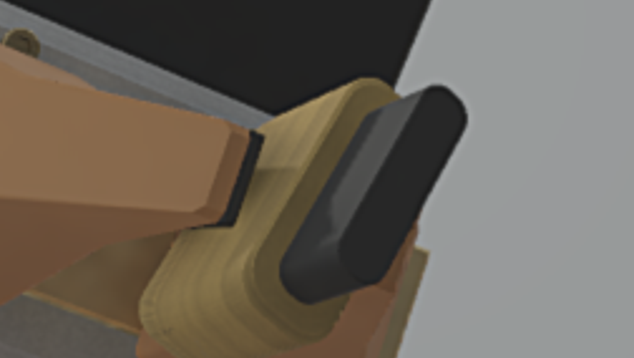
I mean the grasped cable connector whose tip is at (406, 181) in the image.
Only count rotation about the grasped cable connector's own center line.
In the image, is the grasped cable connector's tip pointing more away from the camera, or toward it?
Toward

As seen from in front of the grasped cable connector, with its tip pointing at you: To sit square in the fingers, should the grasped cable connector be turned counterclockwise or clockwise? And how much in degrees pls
Counterclockwise, 17°

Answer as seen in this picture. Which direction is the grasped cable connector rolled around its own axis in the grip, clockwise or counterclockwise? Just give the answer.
Clockwise

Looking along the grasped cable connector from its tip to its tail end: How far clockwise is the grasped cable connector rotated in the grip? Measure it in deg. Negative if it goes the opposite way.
+17

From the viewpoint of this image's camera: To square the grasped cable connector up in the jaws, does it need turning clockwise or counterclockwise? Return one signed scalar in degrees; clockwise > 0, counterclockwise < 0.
-17
